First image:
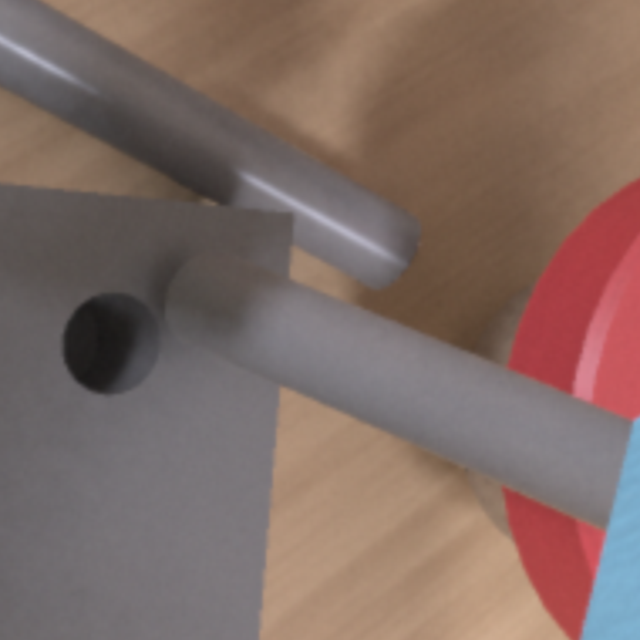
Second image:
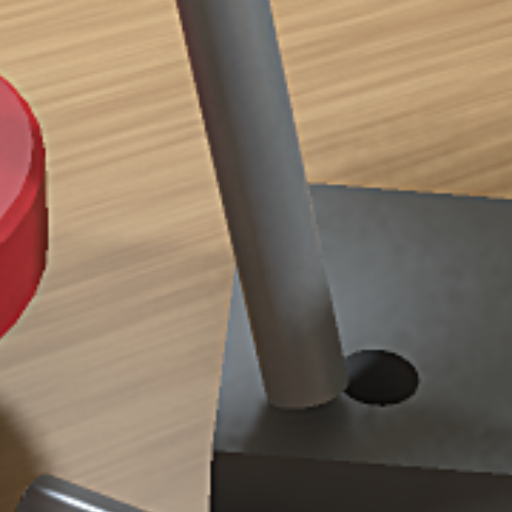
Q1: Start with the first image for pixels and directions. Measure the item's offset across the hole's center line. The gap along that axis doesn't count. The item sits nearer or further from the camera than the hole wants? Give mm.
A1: Further, 6.0 mm.
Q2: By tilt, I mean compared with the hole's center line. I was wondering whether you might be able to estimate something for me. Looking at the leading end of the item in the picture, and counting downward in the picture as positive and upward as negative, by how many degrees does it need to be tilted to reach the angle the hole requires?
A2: +16°
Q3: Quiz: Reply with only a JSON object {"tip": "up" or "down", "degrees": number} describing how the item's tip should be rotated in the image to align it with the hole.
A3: {"tip": "down", "degrees": 16}
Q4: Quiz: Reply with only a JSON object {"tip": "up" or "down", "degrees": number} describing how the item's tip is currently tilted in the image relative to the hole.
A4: {"tip": "up", "degrees": 16}
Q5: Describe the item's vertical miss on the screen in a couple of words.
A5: Too far up
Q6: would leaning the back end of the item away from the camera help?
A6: no
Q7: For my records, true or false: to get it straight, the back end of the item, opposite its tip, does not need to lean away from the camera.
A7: True
